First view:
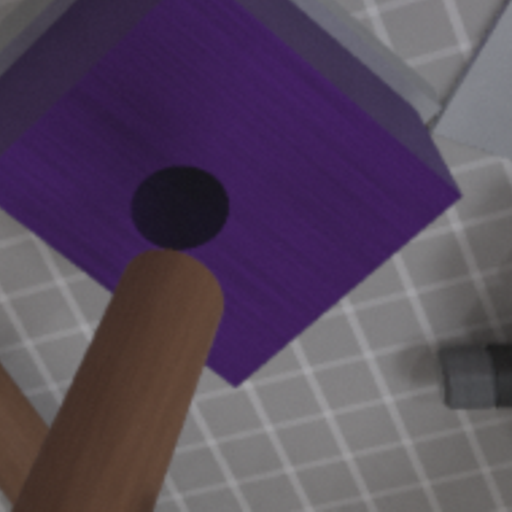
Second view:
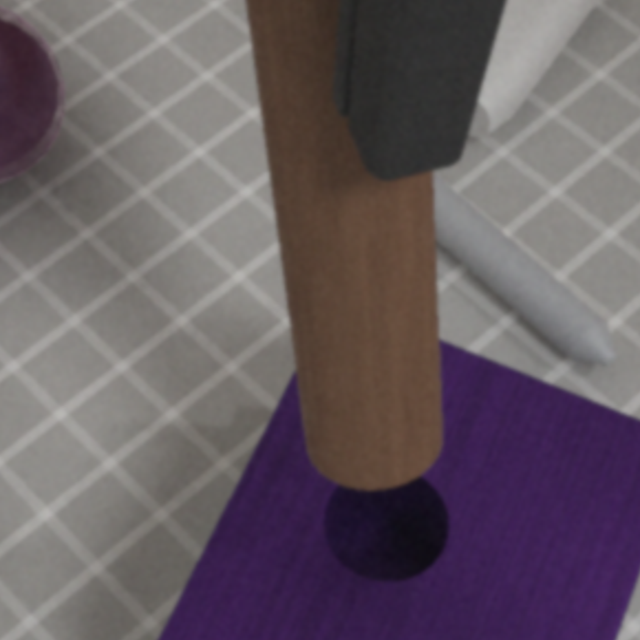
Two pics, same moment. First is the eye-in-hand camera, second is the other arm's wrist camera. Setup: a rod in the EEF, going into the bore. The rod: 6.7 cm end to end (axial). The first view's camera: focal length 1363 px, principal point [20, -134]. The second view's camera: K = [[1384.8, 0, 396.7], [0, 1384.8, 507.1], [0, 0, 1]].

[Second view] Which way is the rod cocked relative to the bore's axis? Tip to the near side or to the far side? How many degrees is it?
Near side, 17°
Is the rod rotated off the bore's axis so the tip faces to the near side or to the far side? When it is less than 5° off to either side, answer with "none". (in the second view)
Near side
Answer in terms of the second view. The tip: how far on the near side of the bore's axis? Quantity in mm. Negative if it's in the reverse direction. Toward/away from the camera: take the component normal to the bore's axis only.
-1
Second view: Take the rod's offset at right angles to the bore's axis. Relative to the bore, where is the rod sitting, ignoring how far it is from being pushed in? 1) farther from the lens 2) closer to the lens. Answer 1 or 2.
1
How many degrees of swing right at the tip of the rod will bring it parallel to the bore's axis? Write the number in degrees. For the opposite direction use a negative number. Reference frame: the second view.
-11
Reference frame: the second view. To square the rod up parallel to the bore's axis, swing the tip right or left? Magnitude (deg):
Left, 11°
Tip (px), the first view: [172, 293]
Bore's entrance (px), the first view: [180, 208]
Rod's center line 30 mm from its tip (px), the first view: [104, 459]
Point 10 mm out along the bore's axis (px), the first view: [188, 251]
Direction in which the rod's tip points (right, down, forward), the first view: [0.35, -0.34, 0.87]
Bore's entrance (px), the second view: [386, 522]
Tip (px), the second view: [374, 439]
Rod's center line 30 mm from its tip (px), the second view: [352, 187]
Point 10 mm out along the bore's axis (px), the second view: [395, 485]
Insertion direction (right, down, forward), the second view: [-0.10, 0.40, 0.91]
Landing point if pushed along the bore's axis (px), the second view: [362, 505]
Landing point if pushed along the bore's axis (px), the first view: [159, 219]
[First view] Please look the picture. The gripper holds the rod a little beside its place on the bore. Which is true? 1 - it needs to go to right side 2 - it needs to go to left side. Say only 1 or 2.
1
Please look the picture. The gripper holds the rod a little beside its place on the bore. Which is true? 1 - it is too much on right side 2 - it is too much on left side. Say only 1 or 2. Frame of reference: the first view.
2
